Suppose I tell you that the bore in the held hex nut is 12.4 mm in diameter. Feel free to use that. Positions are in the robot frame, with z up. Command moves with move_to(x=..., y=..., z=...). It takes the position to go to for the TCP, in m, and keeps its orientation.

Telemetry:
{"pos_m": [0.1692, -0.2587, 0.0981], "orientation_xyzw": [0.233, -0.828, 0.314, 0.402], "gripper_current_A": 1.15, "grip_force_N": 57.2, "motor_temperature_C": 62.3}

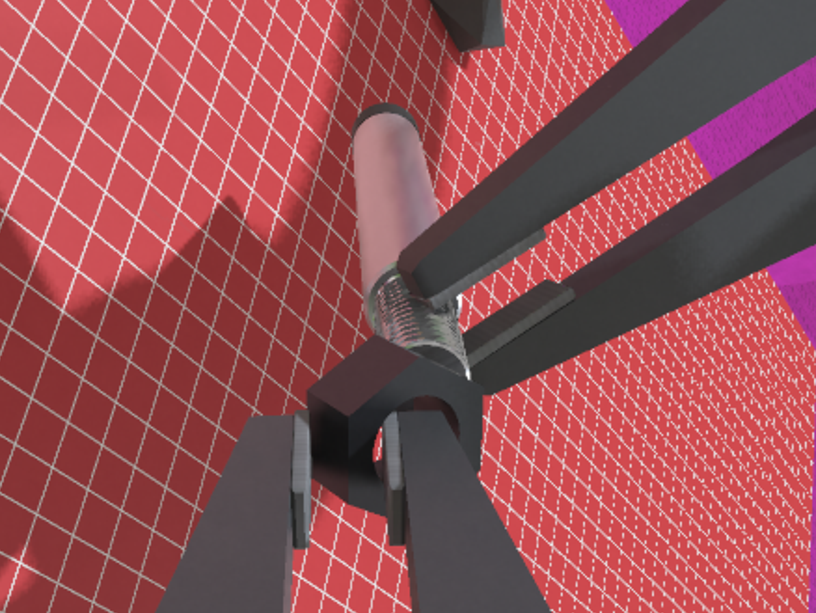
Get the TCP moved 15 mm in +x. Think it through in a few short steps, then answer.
Now at [0.1692, -0.2587, 0.0981]
Move by [0.0150, 0.0000, 0.0000]
x: 0.1692 + 0.0150 = 0.1842
y: -0.2587 + 0.0000 = -0.2587
z: 0.0981 + 0.0000 = 0.0981
=> move_to(x=0.1842, y=-0.2587, z=0.0981)
